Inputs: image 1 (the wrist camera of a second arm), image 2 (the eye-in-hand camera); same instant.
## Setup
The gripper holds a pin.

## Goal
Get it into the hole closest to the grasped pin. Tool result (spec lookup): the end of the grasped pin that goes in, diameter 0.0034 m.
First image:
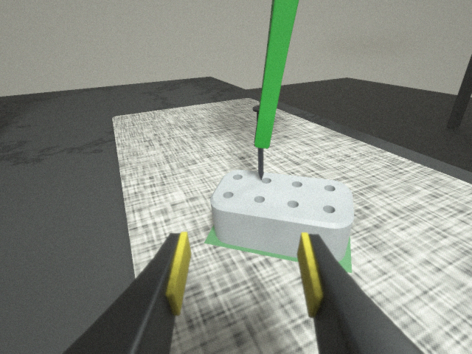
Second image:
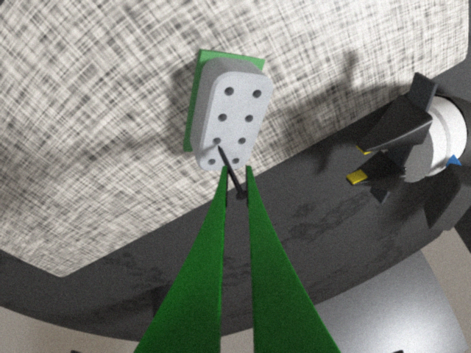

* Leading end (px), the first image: (261, 180)
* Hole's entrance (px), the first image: (266, 180)
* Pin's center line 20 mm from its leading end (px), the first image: (260, 152)
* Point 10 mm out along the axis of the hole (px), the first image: (266, 167)
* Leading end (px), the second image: (218, 145)
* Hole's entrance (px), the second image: (216, 141)
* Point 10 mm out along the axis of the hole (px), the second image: (220, 150)
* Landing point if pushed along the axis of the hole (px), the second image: (217, 144)
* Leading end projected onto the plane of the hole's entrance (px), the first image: (261, 181)
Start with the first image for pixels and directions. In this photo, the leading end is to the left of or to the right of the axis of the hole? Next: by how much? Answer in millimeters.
Left, 3.2 mm
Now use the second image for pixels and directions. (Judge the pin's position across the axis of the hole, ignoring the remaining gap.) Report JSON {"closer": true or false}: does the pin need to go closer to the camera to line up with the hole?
{"closer": true}
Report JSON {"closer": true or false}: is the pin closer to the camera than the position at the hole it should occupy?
{"closer": false}
